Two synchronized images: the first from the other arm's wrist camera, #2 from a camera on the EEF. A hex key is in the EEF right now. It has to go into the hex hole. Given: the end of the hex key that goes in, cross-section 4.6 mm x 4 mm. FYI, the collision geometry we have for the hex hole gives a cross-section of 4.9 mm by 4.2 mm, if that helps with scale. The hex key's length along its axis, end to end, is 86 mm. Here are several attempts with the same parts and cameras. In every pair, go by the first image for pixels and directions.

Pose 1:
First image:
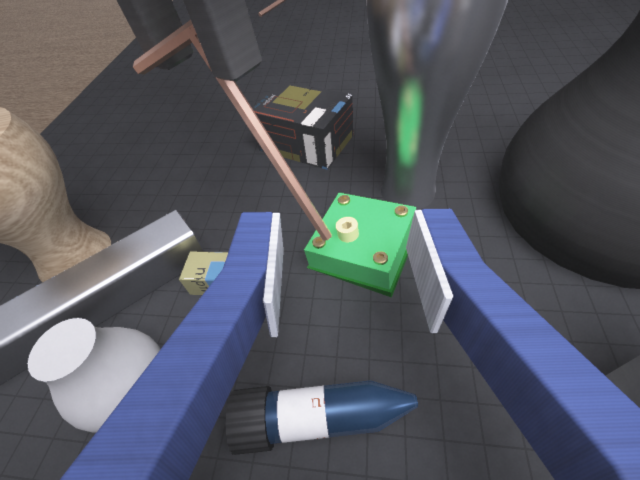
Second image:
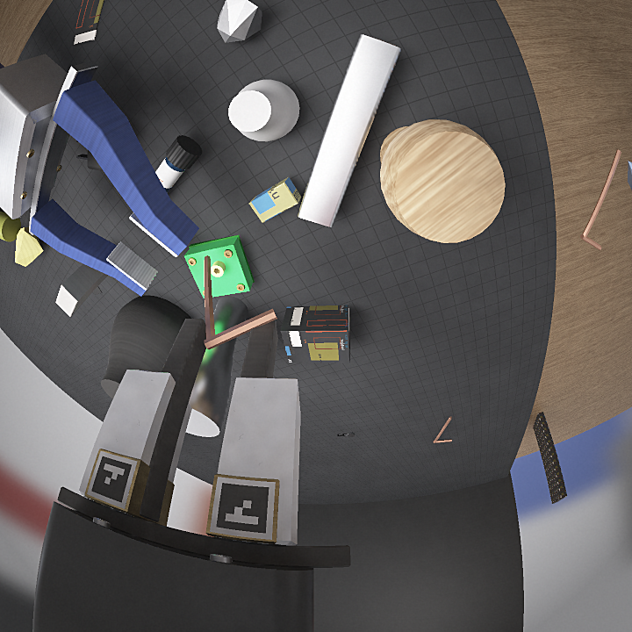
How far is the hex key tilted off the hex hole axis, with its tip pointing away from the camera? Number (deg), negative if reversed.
-12
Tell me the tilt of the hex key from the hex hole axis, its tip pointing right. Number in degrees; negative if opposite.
16
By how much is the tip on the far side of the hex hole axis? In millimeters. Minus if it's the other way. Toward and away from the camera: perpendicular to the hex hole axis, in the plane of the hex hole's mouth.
-12.1
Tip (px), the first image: x=327, y=237
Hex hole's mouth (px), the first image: x=346, y=224
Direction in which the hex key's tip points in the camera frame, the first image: [0.46, 0.69, 0.55]

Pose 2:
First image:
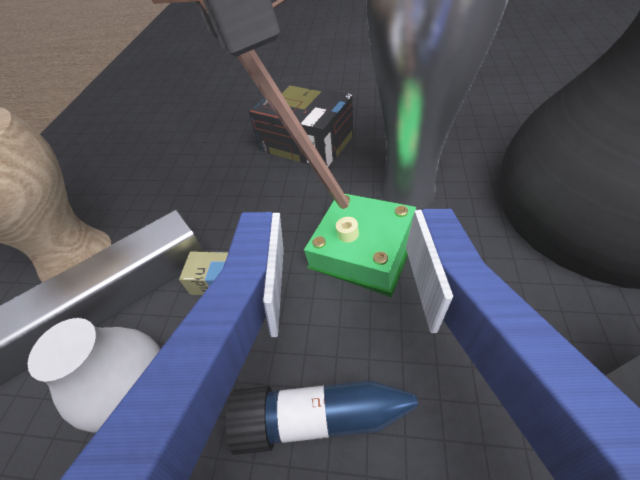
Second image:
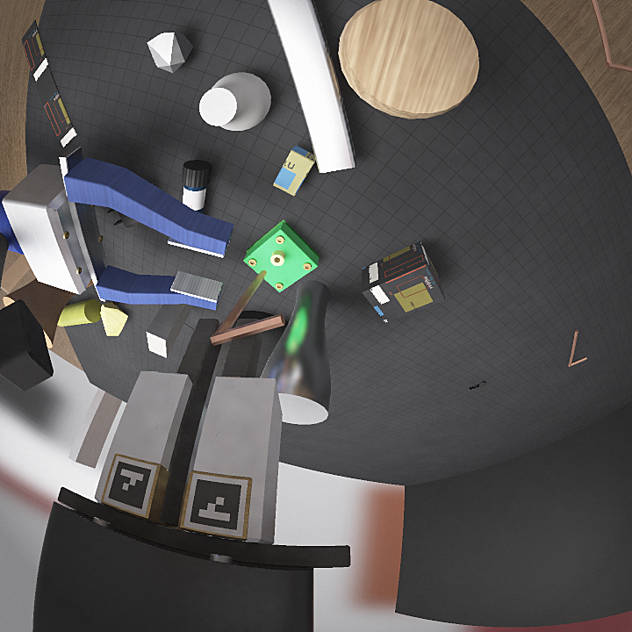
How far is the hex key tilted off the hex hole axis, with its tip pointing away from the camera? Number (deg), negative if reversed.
6
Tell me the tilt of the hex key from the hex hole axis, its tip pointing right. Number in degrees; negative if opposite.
15
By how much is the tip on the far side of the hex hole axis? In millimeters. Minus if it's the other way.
-6.1
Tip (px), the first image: x=344, y=205
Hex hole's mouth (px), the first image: x=346, y=224
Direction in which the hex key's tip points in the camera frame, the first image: [0.42, 0.50, 0.76]

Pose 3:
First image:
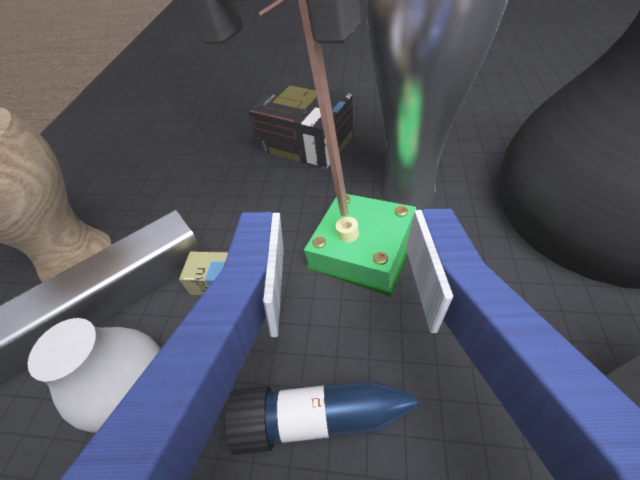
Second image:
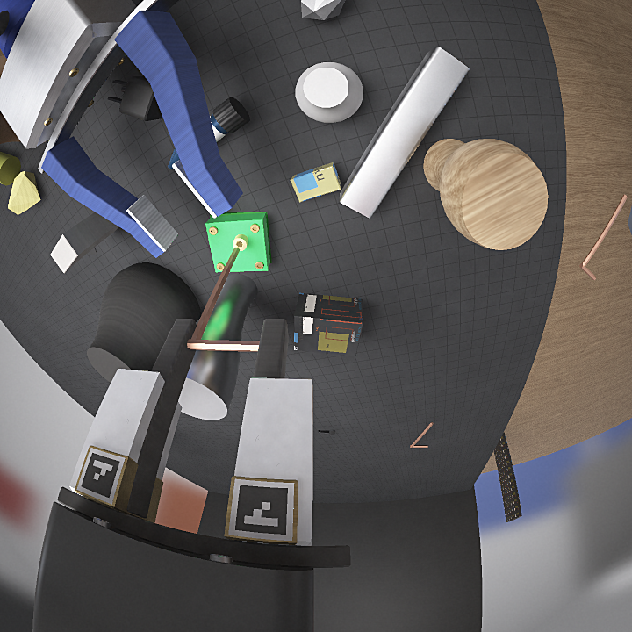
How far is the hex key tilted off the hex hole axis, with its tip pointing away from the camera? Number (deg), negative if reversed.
0
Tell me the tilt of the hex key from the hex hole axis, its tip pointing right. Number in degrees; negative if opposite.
0
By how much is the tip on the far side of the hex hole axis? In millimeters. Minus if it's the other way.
0.0
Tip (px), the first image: x=344, y=213
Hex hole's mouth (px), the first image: x=346, y=224
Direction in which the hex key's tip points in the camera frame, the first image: [0.18, 0.65, 0.74]
